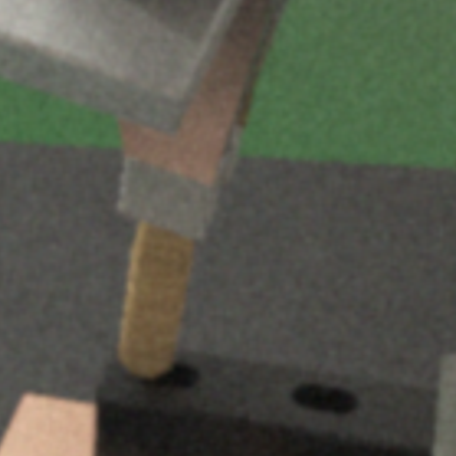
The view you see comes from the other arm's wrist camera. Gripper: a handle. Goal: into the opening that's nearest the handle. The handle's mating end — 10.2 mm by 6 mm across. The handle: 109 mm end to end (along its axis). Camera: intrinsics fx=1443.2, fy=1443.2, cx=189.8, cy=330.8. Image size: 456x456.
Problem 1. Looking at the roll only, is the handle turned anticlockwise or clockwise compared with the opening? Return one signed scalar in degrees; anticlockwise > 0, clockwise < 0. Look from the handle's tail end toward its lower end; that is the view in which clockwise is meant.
6
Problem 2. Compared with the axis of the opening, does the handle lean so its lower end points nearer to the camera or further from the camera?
Further
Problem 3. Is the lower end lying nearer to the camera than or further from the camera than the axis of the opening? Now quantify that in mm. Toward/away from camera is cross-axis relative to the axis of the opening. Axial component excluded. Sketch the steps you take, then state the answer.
Lower end at (144, 367), opening at (167, 373)
Gap along the axis ≈ 0.9 mm
Pushed straight in, it lands at (144, 371)
Its miss has a component of 0.2 px further from the camera
Scale that way ≈ 3.01 px/mm
Offset = 0.2 / 3.01 = 0.1 mm
So: Further, 0.1 mm
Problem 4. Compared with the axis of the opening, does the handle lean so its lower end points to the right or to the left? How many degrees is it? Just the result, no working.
Left, 3 degrees
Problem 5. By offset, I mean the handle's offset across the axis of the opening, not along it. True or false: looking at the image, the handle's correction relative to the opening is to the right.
True
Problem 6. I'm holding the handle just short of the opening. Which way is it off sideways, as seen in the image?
Left.
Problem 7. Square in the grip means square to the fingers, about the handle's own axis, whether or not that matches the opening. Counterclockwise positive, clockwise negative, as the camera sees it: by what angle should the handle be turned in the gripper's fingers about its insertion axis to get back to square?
-13°
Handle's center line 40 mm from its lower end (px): (165, 239)
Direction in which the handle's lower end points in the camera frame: [-0.11, 0.56, 0.82]
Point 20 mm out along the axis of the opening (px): (174, 284)
